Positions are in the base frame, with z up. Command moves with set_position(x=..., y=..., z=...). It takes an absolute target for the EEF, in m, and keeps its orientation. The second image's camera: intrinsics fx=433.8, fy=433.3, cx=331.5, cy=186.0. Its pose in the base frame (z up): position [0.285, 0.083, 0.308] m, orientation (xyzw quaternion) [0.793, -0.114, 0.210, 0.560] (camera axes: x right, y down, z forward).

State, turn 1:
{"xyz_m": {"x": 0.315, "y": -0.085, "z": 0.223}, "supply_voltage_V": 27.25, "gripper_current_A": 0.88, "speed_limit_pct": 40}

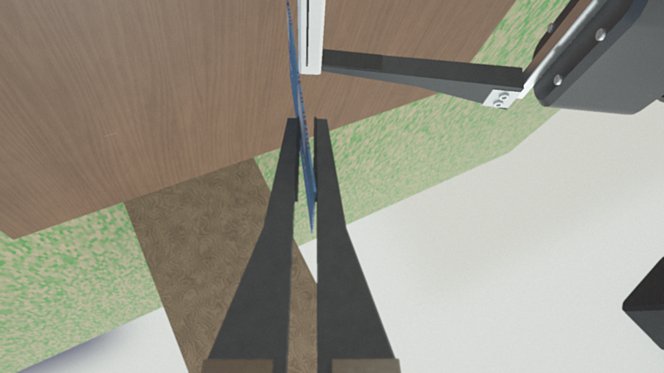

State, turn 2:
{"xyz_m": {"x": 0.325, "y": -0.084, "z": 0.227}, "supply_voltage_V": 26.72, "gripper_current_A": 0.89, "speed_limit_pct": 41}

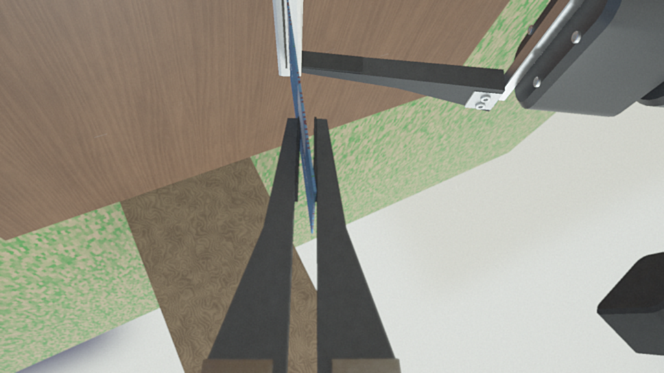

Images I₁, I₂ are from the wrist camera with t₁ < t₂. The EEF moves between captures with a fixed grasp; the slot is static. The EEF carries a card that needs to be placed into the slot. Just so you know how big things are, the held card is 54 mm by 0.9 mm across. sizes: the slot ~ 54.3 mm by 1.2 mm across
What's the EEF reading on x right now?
0.325
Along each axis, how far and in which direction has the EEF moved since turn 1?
{"x": 0.010, "y": 0.001, "z": 0.004}
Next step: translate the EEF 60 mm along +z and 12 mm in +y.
set_position(x=0.325, y=-0.072, z=0.287)
